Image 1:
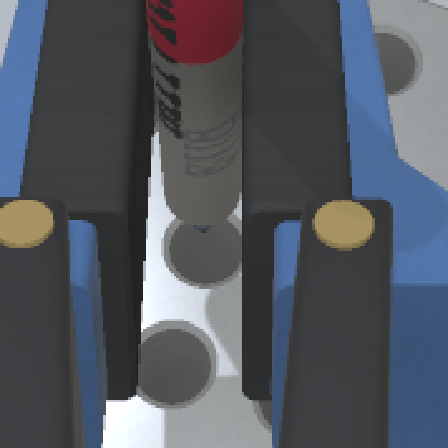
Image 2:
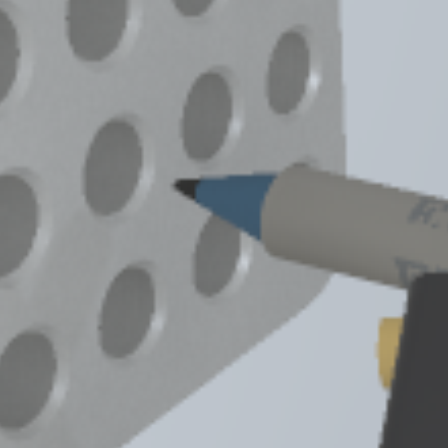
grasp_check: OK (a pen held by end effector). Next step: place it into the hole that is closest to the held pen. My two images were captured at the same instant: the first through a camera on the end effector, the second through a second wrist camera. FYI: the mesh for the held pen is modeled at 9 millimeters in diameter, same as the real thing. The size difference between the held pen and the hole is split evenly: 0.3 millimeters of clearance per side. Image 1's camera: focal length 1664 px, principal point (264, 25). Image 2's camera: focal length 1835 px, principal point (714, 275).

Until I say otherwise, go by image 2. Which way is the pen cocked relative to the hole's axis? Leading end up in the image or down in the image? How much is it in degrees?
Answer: 2° up
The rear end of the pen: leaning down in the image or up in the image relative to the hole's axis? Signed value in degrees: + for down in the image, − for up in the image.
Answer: 2
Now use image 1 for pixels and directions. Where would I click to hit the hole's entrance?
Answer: (206, 246)
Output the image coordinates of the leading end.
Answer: (203, 229)
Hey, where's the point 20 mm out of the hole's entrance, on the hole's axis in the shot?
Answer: (201, 179)
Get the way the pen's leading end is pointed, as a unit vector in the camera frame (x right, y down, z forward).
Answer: [-0.02, 0.48, 0.88]
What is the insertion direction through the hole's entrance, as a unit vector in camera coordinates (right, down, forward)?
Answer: [0.00, 0.50, 0.87]
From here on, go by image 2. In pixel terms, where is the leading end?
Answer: (176, 184)
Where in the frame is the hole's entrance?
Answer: (120, 169)
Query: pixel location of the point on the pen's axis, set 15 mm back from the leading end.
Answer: (311, 217)
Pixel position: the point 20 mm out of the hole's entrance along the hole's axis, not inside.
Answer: (300, 205)
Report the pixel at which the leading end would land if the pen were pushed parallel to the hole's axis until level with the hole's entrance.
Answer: (116, 172)
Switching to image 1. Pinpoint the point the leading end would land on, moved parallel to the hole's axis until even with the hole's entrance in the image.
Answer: (205, 251)
